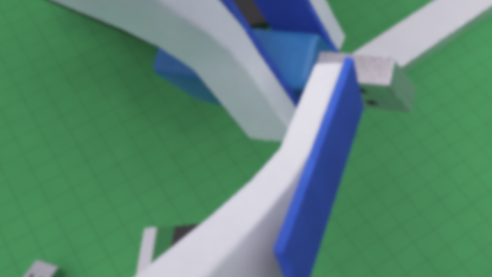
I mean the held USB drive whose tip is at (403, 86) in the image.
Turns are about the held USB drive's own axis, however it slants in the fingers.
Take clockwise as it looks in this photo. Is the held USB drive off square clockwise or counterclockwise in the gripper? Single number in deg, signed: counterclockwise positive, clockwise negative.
17
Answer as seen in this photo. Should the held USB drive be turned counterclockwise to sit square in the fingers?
No
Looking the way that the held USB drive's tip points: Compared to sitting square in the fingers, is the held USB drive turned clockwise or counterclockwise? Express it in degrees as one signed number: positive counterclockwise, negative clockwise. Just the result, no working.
-17
